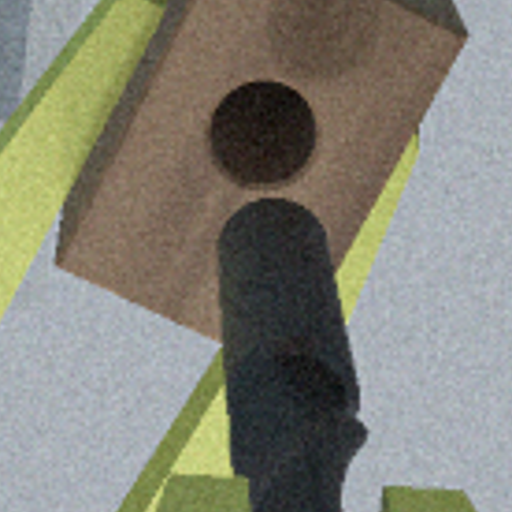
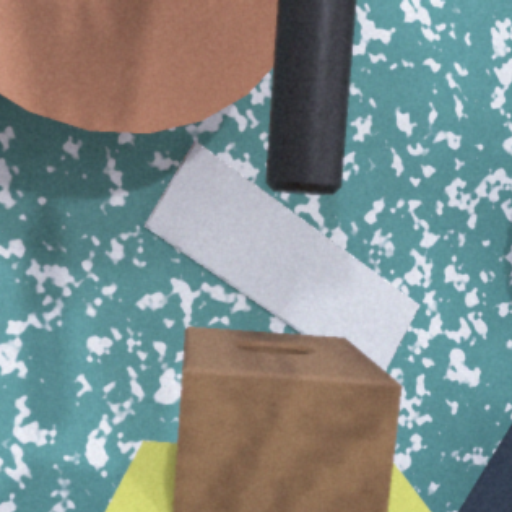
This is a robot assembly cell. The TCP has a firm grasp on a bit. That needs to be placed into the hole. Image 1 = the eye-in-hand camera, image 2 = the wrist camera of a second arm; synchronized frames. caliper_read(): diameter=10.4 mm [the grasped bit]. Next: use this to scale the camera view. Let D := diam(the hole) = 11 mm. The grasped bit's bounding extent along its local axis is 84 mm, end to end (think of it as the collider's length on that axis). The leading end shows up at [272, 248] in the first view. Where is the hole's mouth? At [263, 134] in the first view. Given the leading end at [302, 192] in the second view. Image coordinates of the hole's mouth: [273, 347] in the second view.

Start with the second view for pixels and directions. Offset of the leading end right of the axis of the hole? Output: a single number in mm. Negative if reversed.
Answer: 2.3
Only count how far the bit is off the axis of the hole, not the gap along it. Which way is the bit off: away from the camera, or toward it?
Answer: toward
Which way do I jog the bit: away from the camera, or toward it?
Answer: away
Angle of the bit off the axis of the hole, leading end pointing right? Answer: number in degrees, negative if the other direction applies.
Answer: 0.8
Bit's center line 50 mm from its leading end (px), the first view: [302, 471]
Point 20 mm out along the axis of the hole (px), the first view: [272, 197]
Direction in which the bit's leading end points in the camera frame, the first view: [-0.04, -0.36, 0.93]
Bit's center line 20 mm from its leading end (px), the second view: [314, 40]
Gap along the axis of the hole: 22.1 mm
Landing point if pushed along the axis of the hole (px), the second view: [288, 352]
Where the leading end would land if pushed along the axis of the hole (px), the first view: [263, 173]
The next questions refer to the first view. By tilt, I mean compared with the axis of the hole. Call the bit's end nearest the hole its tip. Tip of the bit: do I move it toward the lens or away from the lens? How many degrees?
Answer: Toward the lens, 1.5°
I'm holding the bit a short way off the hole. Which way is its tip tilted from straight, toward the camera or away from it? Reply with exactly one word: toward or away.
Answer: away
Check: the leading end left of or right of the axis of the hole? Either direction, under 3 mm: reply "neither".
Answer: neither
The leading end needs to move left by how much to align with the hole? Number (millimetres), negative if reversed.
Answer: -0.6
